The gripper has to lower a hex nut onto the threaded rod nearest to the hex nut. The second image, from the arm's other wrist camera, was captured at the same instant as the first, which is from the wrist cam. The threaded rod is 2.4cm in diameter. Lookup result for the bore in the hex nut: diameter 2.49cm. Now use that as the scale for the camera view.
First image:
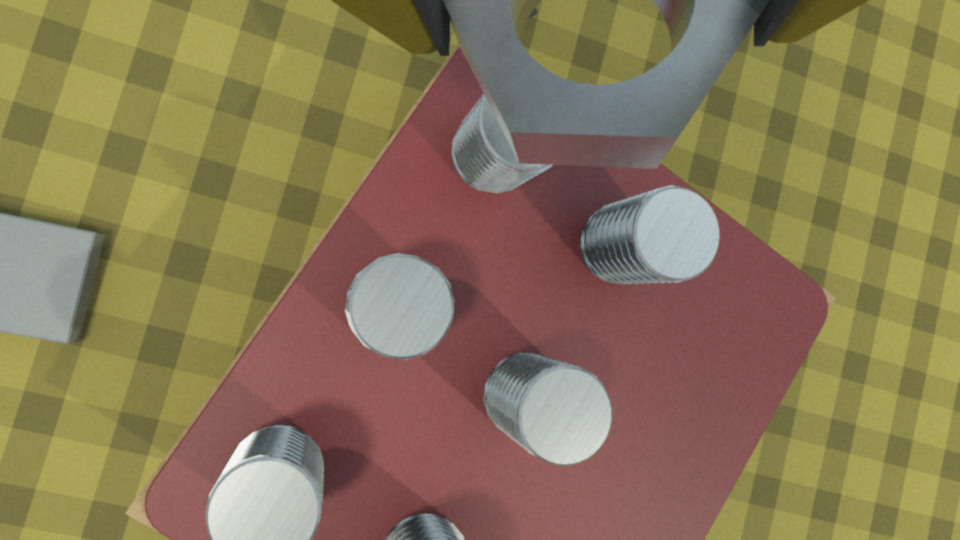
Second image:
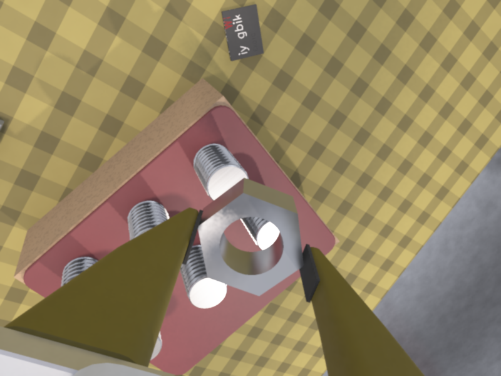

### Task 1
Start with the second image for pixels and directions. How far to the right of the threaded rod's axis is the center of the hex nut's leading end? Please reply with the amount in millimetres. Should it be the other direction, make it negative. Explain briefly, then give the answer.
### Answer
Leading end at (251, 225), threaded rod at (228, 185)
Gap along the axis ≈ 44.6 mm
Pushed straight on, it lands at (224, 184)
Its miss has a component of 3.5 px left
Scale that way ≈ 1.86 px/mm
Offset = 3.5 / 1.86 = 1.9 mm
=> -1.9
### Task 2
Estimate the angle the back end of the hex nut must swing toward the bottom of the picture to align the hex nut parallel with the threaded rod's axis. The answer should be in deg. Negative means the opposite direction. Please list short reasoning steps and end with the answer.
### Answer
Leading end at (251, 225)
20 mm back along its center line: (251, 246)
If it were straight, that would be at (267, 250)
The difference has a component of 5.5 px toward the top of the picture
At about 2.16 px/mm, that's 5.5 / 2.16 = 2.5 mm
Its back end leans asin(2.5 / 20) = 7° that way, so its leading end points toward the bottom of the picture
=> 7
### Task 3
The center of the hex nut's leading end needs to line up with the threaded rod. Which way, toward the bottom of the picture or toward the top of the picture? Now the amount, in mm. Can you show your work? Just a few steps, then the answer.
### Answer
Leading end at (251, 225), threaded rod at (228, 185)
Gap along the axis ≈ 44.6 mm
Pushed straight on, it lands at (224, 184)
Its miss has a component of 1.3 px toward the top of the picture
Scale that way ≈ 1.73 px/mm
Offset = 1.3 / 1.73 = 0.8 mm
=> down, 0.8 mm
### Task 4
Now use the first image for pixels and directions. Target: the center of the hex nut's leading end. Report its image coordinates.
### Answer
(593, 51)
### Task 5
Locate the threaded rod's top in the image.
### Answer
(528, 120)
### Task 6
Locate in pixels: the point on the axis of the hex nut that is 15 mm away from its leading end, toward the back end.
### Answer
(598, 11)
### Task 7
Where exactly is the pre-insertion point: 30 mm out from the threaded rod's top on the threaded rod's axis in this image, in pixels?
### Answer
(574, 80)
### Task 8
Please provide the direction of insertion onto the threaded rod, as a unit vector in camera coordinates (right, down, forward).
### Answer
[-0.22, 0.03, 0.98]
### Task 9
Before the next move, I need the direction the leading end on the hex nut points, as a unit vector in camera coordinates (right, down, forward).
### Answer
[0.12, 0.05, 0.99]
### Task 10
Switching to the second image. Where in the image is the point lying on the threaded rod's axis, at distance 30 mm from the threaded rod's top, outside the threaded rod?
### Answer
(245, 211)
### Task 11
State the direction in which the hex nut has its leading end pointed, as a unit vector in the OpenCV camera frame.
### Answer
[0.00, -0.31, 0.95]
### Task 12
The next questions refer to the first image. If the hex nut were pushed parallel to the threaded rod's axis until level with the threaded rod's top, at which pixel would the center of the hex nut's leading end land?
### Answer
(519, 119)
